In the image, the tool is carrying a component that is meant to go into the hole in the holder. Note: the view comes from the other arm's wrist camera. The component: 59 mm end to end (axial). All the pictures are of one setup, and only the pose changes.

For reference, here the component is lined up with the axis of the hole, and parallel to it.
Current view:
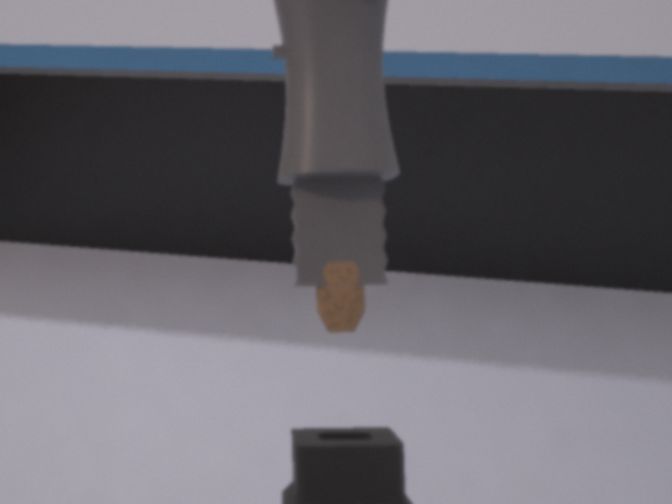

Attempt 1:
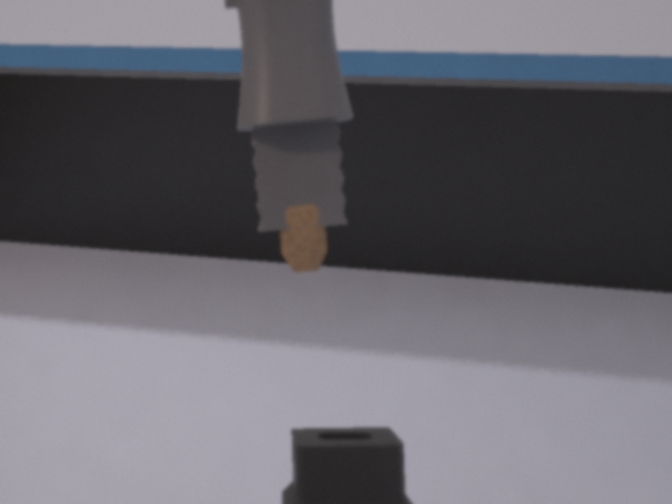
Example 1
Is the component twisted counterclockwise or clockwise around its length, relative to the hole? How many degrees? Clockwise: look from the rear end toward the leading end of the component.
0°
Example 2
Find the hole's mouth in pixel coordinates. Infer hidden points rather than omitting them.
(344,435)
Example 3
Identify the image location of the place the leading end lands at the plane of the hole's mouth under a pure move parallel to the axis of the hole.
(310,428)
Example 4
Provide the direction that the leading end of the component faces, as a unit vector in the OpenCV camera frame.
[0.09, 0.99, 0.07]

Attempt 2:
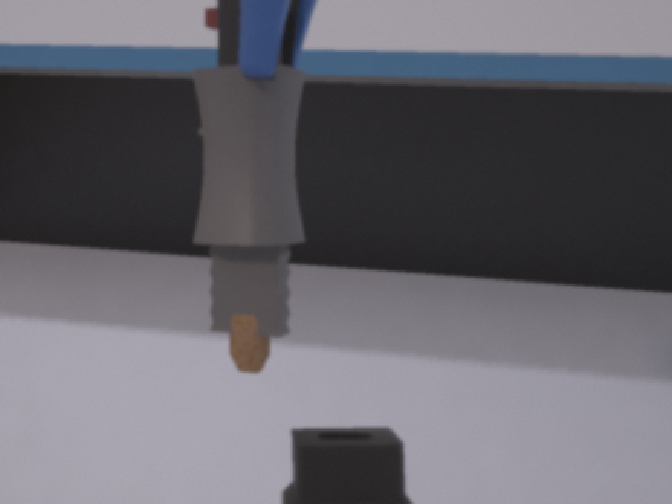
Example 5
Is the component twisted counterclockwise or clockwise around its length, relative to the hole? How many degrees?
clockwise, 25°
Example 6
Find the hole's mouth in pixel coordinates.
(344,435)
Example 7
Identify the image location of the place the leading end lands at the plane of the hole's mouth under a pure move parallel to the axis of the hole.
(251,410)
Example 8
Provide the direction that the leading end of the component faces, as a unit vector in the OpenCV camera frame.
[0.01, 1.00, 0.06]

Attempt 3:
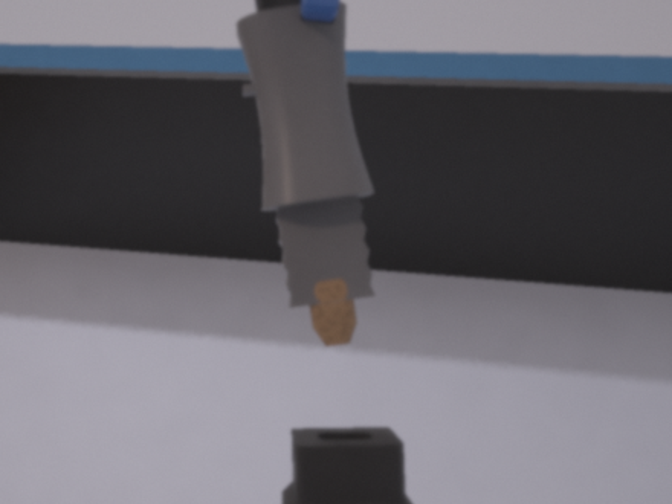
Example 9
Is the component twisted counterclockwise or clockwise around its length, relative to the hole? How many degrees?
0°
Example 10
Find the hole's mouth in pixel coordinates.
(344,435)
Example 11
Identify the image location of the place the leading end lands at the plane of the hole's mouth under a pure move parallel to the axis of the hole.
(339,424)
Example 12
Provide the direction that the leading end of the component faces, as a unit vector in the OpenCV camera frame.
[0.14, 0.99, -0.03]

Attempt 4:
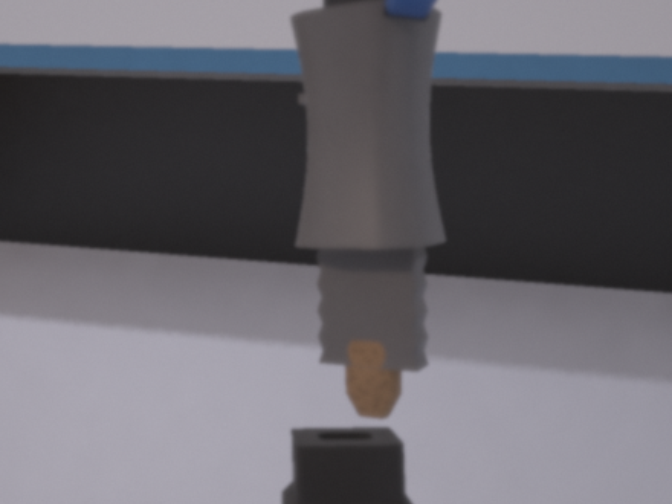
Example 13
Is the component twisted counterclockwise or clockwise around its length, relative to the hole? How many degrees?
clockwise, 29°
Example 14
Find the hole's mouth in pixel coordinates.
(344,435)
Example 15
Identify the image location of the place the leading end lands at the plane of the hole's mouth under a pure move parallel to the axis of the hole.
(375,454)
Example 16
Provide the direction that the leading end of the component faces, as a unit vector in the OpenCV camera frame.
[0.03, 1.00, 0.05]

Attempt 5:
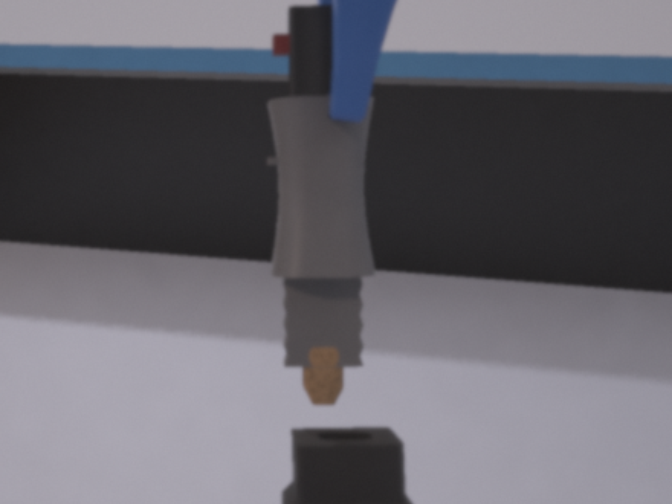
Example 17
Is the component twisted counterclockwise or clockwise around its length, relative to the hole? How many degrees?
0°
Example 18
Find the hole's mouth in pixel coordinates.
(344,435)
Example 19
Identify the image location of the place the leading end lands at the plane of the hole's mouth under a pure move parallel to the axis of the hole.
(323,410)
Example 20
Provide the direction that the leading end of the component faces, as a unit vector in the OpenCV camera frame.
[0.02, 1.00, 0.05]

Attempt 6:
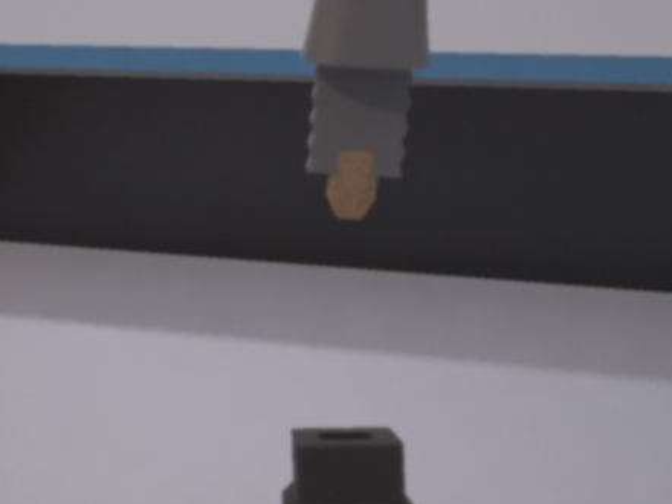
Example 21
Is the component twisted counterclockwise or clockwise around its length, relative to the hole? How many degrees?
clockwise, 1°
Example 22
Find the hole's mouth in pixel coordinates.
(344,435)
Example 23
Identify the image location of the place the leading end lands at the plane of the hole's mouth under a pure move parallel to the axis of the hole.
(355,435)
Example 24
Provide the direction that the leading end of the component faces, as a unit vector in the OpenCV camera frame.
[-0.04, 0.95, 0.31]

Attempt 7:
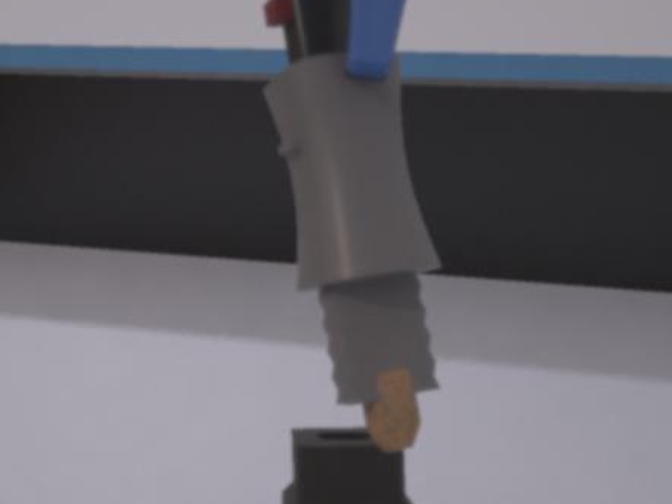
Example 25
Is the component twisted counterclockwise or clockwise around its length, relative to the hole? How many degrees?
counterclockwise, 21°
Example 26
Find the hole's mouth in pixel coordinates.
(344,435)
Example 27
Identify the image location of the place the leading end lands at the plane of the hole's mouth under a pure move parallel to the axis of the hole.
(398,452)
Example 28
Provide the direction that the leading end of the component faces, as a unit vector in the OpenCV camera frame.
[0.15, 0.98, -0.14]
